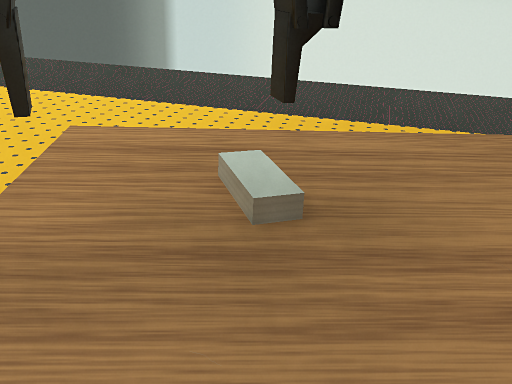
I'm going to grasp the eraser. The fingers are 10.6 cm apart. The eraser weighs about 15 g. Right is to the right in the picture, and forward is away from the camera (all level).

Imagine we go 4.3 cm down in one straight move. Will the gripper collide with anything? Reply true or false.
true
